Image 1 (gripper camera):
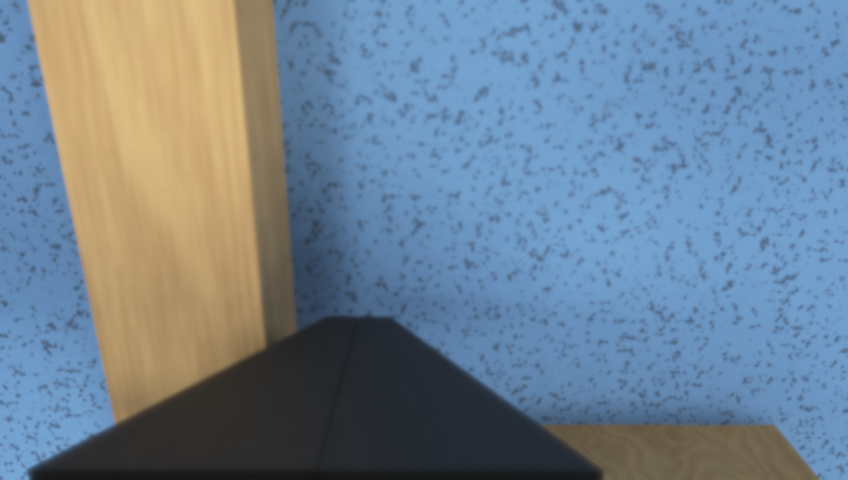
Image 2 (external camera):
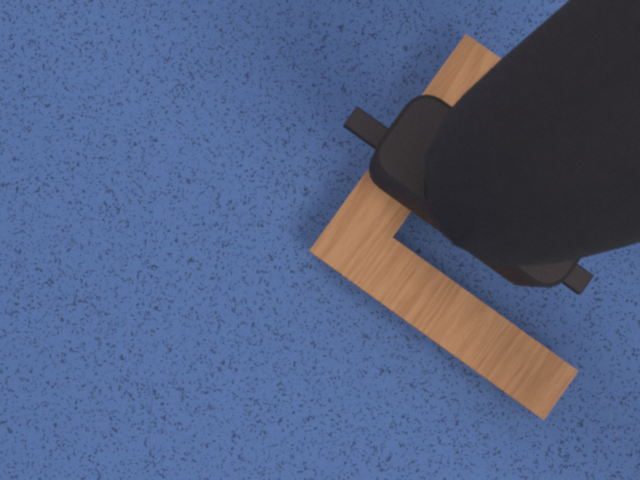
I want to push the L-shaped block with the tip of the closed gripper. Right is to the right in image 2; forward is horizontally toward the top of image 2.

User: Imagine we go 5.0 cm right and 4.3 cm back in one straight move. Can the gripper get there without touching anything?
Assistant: Yes
